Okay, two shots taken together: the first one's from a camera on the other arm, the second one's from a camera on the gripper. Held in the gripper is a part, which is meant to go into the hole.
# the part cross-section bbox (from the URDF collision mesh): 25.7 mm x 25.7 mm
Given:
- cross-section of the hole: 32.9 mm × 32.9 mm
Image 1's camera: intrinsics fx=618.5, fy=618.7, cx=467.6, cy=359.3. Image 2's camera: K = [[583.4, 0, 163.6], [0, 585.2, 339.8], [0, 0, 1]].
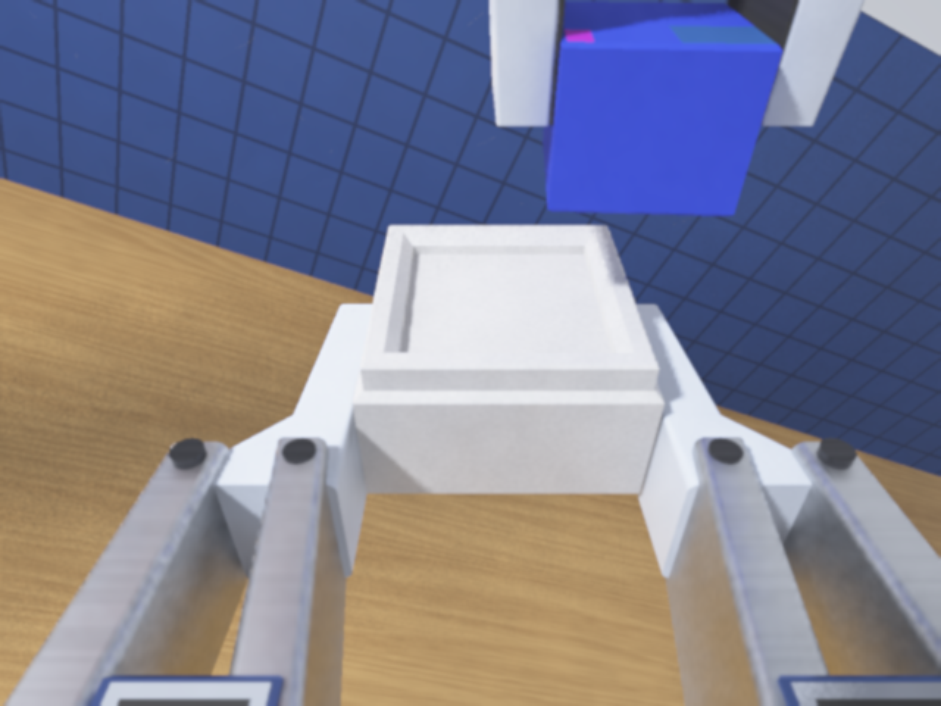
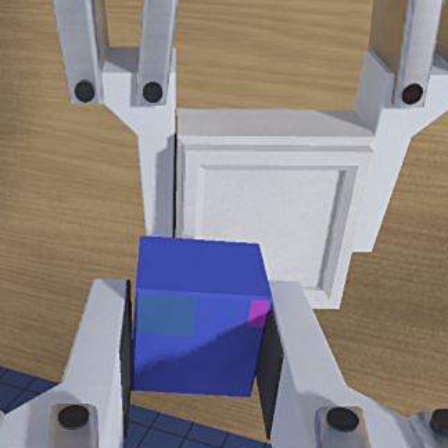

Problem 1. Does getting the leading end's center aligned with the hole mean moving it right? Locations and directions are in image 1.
No

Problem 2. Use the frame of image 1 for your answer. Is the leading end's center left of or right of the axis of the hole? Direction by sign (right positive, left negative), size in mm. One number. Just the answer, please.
18.0

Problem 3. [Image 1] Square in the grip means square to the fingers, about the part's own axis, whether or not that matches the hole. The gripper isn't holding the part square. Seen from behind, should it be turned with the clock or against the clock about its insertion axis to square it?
It should be turned against the clock.

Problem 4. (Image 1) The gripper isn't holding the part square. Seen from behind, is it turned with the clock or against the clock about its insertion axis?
It's turned with the clock.

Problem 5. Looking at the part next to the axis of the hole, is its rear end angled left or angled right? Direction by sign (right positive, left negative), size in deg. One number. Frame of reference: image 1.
0

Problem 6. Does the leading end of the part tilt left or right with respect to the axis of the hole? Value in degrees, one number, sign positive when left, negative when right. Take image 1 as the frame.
0

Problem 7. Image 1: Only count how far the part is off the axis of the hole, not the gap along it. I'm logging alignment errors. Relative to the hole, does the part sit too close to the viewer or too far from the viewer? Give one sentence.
It sits too far from the viewer.

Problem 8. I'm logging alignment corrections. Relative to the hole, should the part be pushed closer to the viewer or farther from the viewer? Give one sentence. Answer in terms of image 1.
It should be pushed closer to the viewer.

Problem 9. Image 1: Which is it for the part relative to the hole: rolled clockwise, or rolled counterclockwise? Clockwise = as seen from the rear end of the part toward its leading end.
Clockwise

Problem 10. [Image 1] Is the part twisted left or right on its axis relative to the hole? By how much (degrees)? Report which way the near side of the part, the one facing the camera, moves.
Left, 4 deg
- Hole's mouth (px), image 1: [503, 284]
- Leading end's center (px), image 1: [627, 178]
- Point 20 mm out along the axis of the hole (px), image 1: [508, 170]
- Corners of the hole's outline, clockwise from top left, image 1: [412, 236], [586, 236], [619, 345], [397, 345]
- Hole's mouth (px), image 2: [268, 237]
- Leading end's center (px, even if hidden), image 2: [193, 288]
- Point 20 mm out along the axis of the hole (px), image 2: [280, 280]
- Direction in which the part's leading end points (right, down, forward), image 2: [0.01, -0.61, 0.79]
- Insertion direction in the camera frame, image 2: [0.01, -0.61, 0.79]
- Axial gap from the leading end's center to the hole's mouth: 17.1 mm
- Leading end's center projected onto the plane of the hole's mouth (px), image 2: [191, 251]
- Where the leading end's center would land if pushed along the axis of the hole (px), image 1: [611, 271]
